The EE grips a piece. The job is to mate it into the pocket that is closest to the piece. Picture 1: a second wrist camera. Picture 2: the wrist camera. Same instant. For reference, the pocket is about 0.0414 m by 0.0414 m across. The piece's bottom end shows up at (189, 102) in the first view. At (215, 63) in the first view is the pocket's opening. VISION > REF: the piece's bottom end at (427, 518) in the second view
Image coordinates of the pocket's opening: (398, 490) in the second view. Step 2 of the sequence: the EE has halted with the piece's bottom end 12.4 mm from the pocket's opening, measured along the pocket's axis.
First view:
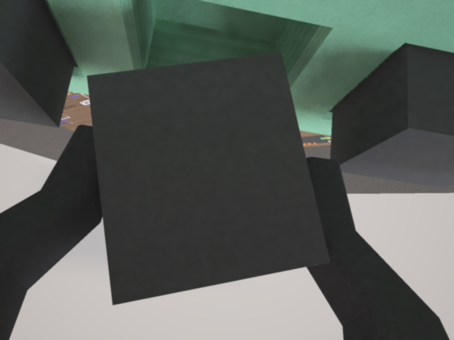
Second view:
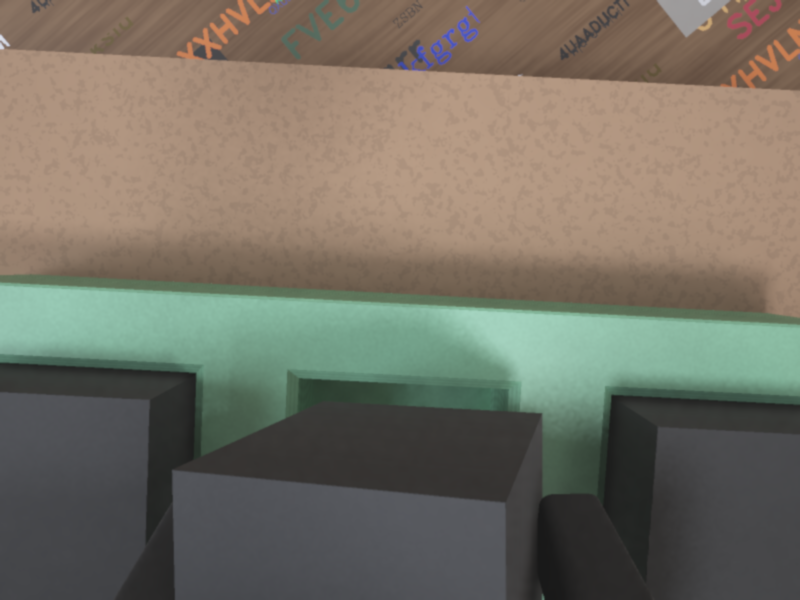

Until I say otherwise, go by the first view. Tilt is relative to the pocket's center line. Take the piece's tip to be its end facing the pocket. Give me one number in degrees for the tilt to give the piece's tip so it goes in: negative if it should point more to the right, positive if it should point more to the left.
-17°
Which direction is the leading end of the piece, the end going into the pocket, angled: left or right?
left
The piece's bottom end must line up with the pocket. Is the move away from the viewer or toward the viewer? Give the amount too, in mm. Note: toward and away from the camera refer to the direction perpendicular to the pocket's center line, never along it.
away, 0.3 mm
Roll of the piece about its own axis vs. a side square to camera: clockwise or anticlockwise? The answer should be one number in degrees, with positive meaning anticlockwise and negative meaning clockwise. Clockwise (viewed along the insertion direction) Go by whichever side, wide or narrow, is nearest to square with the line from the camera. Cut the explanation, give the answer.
-3
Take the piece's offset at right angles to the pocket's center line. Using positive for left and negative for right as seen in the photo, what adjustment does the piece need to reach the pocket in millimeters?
-5.3 mm
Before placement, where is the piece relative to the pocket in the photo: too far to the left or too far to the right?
It's too far to the left.
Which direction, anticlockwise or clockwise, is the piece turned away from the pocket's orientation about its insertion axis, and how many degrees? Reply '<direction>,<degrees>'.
anticlockwise,4
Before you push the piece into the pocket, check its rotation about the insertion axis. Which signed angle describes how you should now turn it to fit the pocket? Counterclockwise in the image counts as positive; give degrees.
-4°
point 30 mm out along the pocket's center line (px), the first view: (200, 171)
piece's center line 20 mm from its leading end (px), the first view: (201, 177)
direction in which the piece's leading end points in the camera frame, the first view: [-0.18, -0.96, 0.19]
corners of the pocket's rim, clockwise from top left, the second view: (297, 379), (510, 391), (497, 598), (288, 587)
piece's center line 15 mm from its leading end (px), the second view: (402, 554)
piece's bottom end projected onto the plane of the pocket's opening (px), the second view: (425, 492)
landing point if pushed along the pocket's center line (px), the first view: (195, 59)
